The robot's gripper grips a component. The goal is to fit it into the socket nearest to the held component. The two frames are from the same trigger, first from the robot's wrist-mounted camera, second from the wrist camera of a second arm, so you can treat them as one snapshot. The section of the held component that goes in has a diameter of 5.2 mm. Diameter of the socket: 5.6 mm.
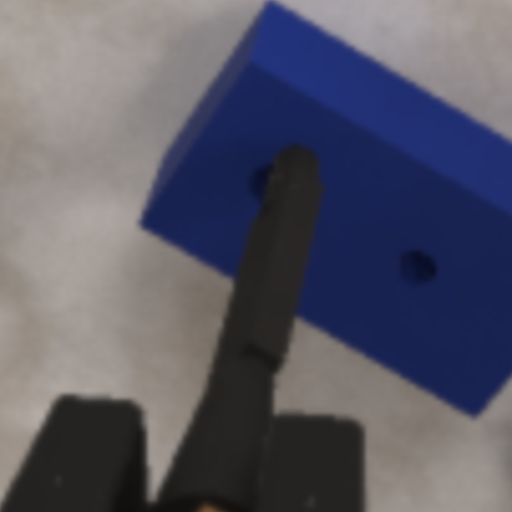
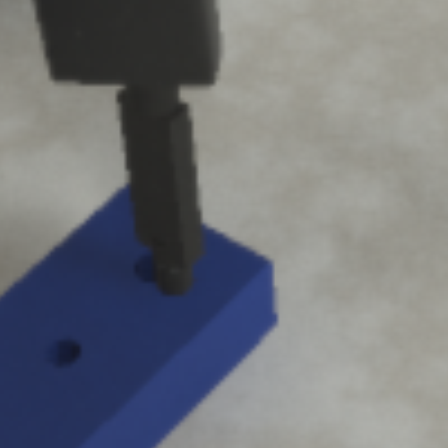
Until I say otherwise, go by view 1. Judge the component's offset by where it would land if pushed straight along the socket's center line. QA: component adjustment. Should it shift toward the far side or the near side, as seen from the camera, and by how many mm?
Far side, 3.8 mm

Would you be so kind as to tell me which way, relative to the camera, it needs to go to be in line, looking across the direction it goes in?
Away from the camera

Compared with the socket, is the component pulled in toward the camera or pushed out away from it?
Pulled in

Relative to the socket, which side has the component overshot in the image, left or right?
Right

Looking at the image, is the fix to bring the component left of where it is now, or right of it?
The fix is to bring it left.
